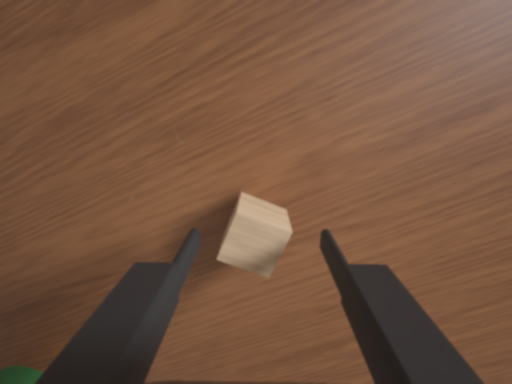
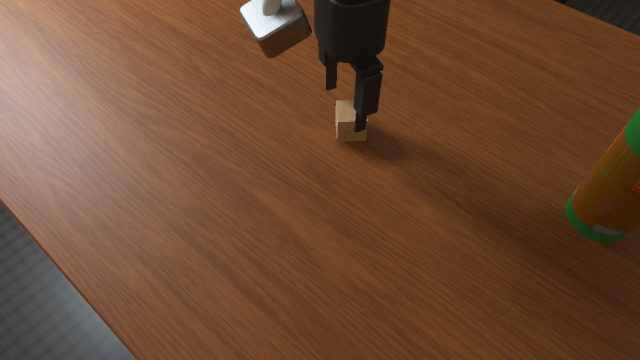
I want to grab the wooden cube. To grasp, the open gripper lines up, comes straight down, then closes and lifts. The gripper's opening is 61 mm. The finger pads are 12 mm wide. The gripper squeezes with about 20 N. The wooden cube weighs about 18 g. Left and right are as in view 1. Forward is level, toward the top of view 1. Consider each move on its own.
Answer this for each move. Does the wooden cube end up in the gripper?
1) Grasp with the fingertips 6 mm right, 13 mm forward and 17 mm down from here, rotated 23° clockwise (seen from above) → No.
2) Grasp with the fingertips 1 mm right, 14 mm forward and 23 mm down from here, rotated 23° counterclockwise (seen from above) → No.
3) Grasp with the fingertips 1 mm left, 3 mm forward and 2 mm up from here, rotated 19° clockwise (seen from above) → No.
